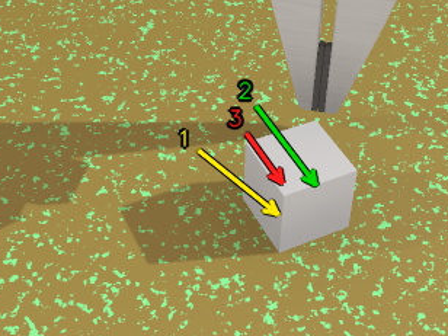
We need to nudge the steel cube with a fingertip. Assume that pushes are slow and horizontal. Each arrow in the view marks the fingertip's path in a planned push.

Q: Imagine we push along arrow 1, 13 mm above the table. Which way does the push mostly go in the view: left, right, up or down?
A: right

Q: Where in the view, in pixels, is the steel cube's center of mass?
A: [297, 185]

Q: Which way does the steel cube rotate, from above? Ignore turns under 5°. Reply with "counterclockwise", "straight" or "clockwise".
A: counterclockwise
